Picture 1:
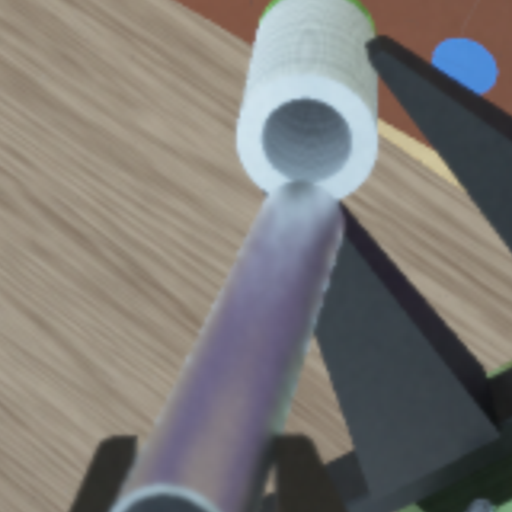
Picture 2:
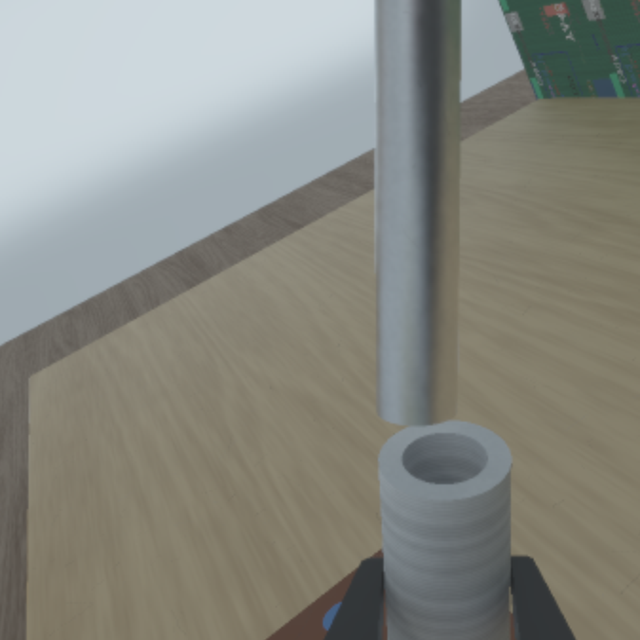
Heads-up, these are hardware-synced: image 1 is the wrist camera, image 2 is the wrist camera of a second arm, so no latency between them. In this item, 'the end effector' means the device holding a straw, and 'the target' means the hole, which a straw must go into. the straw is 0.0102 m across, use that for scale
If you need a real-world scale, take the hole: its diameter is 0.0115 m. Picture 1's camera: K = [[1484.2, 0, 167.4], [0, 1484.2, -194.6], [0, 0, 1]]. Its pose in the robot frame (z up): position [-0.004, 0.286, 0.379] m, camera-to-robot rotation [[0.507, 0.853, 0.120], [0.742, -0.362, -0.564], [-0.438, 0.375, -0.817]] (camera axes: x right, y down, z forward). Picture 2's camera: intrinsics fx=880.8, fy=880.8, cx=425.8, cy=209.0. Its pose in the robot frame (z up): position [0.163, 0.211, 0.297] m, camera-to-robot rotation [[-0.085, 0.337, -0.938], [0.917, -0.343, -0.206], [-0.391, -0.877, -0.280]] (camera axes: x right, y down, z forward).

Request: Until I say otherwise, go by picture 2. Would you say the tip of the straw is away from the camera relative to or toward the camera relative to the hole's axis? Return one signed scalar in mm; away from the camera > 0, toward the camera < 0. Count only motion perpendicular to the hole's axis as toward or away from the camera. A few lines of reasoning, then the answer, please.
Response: Picture 2: tip at [417, 409], hole at [444, 457]
Picture 1: tip at [301, 222], hole at [306, 140]
Let g be the gap along the axis, d the offset away from picture 2's camera, and s the offset to the right in picture 2
s ≈ -3.4 mm
In picture 2 it looks 5.8 mm out along the axis: 0.82 g + 0.58 d + 0.01 s = 5.8
In picture 1 it looks 9.6 mm out along the axis: 0.43 g - 0.69 d - 0.59 s = 9.6
Solving: g = 10.3 mm, d = -4.6 mm
Answer: -4.6
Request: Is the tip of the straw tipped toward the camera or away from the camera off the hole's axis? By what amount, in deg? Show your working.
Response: If it were straight, the straw would be seen about 58° from end-on
It's seen about 68° from end-on
Its back end leans 68 - 58 = 10° away from the camera, so its tip points toward the camera
Answer: 10° toward
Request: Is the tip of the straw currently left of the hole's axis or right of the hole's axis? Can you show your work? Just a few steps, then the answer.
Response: Tip at [417, 409], hole at [444, 457]
Gap along the axis ≈ 10.4 mm
Pushed straight in, it lands at [419, 479]
Its miss has a component of 26.0 px left
Scale that way ≈ 7.61 px/mm
Offset = 26.0 / 7.61 = 3.4 mm
Answer: left
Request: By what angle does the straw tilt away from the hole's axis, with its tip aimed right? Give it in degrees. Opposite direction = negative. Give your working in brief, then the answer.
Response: Tip at [417, 409]
30 mm back along its center line: [417, 171]
If it were straight, that would be at [409, 181]
The difference has a component of 7.9 px right
At about 8.57 px/mm, that's 7.9 / 8.57 = 0.9 mm
Its back end leans asin(0.9 / 30) = 2° that way, so its tip points left
Answer: -2
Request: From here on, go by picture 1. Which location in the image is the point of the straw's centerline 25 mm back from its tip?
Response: [271, 299]
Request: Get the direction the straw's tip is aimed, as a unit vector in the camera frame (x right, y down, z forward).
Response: [0.21, -0.05, 0.98]
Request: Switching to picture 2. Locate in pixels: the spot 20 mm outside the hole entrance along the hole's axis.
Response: [441, 323]
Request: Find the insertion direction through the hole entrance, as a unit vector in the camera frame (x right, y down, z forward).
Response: [0.03, 0.94, 0.34]
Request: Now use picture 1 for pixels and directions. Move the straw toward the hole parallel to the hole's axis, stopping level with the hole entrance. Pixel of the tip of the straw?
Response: [305, 182]
